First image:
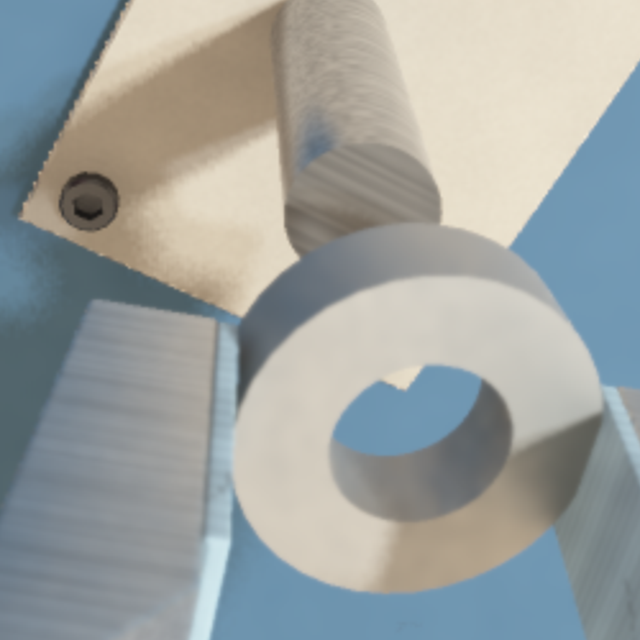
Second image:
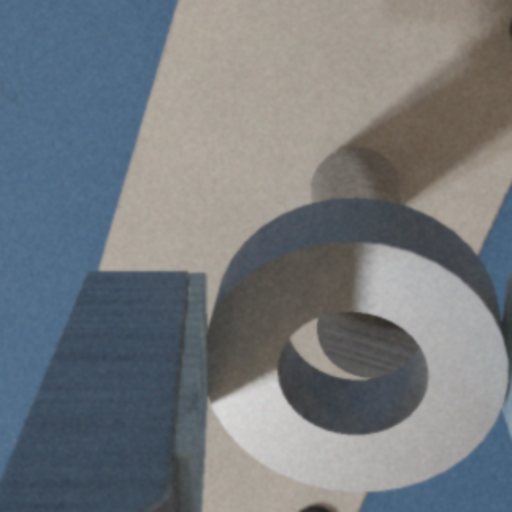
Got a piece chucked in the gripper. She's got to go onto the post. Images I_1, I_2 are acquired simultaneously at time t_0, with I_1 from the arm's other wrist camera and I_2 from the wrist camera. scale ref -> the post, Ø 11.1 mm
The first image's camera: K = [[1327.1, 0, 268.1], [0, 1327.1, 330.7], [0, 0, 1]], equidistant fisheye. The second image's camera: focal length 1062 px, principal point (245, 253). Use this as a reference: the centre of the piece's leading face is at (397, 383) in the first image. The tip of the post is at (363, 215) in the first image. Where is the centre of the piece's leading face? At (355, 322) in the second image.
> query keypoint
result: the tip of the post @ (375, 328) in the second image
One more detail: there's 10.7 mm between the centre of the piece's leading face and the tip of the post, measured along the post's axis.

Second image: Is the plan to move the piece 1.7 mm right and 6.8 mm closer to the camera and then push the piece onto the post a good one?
No. That move goes the wrong way. Swing the piece's rear end 5° right and 3° closer to the camera, pivoting on its leading end. Shift the piece 1.7 mm right and 6.8 mm farther from the camera. Then slide it straight on.
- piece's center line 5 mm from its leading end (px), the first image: (413, 424)
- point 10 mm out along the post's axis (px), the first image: (377, 288)
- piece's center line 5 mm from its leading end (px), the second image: (353, 357)
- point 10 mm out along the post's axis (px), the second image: (384, 384)
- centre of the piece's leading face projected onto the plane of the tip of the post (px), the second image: (348, 266)
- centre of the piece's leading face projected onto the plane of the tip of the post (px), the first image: (381, 298)
